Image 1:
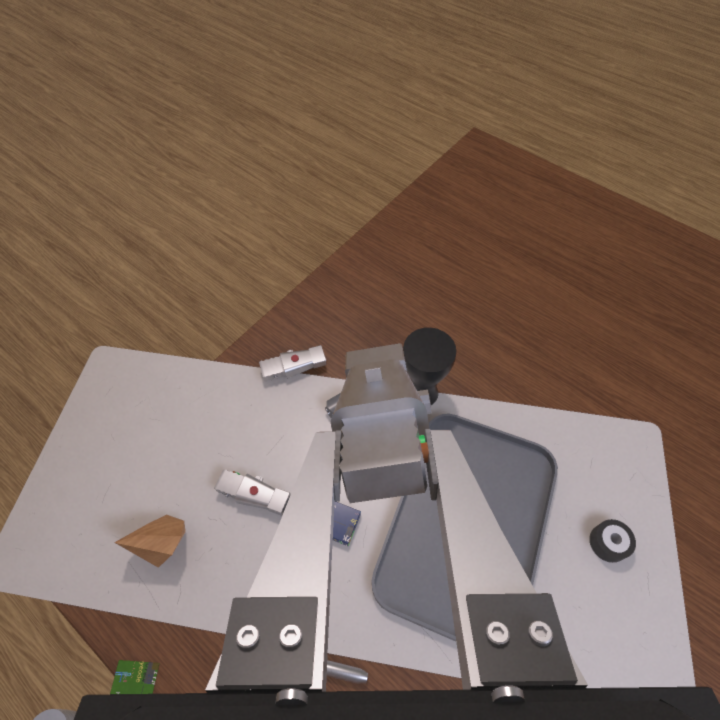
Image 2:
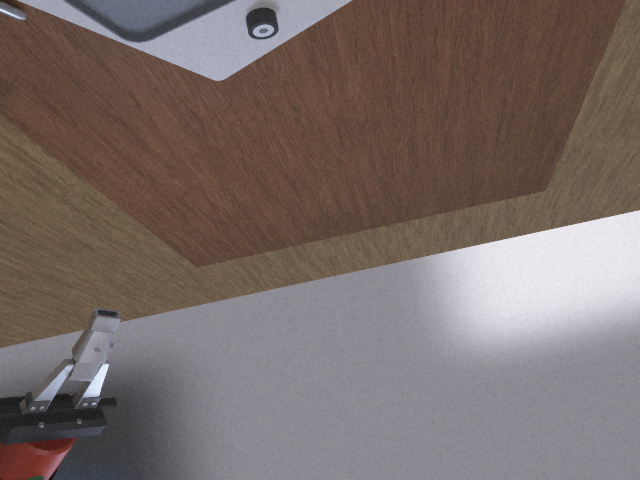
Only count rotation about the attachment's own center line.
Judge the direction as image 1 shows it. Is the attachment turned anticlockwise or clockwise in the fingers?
Anticlockwise
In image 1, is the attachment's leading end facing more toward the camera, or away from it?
Away
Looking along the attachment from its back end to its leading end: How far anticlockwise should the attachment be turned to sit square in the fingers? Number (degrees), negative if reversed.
-9
